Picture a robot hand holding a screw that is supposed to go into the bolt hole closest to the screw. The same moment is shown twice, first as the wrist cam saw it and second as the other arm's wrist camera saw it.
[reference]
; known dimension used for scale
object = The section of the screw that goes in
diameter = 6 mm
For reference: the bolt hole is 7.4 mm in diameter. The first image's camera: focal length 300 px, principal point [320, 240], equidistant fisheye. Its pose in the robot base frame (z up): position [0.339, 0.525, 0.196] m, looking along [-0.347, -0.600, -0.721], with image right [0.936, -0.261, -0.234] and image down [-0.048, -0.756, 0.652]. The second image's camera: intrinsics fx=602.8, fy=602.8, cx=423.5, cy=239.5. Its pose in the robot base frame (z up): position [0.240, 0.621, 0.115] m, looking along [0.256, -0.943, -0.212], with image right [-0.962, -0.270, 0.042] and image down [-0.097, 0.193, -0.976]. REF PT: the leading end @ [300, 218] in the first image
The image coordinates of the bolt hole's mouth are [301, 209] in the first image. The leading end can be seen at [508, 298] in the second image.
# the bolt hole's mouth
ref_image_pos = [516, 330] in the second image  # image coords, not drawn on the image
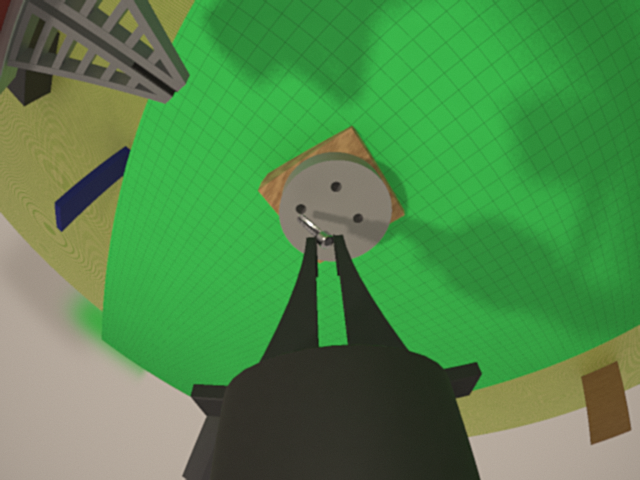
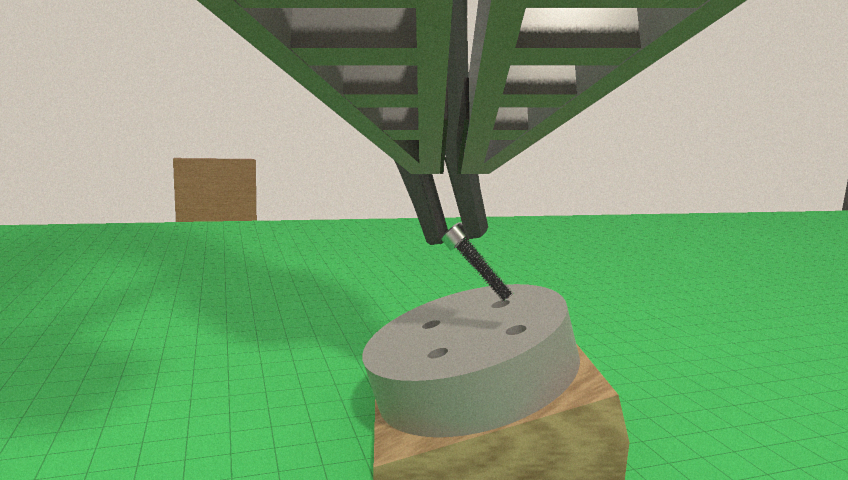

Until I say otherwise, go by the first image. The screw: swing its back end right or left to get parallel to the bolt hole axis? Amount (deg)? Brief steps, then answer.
Leading end at [300, 218]
30 mm back along its center line: [327, 242]
If it were straight, that would be at [299, 243]
The difference has a component of 28.8 px right
At about 1.8 px/mm, that's 28.8 / 1.8 = 16.0 mm
Its back end leans asin(16.0 / 30) = 32° that way, so its leading end points left
So: left, 32 degrees
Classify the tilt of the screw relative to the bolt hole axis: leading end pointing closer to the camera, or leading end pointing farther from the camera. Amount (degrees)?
closer, 2 degrees
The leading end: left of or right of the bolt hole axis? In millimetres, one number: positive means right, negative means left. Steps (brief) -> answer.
Leading end at [300, 218], bolt hole at [301, 209]
Gap along the axis ≈ 11.6 mm
Pushed straight in, it lands at [301, 210]
Its miss has a component of 0.2 px right
Scale that way ≈ 1.5 px/mm
Offset = 0.2 / 1.5 = 0.1 mm
So: 0.1
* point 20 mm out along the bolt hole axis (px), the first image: [300, 223]
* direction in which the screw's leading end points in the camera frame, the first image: [-0.55, -0.50, 0.67]
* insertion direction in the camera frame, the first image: [-0.03, -0.53, 0.85]
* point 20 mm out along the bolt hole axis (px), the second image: [501, 275]
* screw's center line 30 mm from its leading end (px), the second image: [451, 231]
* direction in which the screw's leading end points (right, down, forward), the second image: [0.64, 0.76, -0.16]
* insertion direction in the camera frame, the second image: [0.27, 0.94, 0.22]
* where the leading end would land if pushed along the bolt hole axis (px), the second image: [516, 329]
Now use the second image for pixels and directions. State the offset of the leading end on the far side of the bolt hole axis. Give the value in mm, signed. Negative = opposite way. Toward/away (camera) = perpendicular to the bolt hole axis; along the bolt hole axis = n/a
0.7
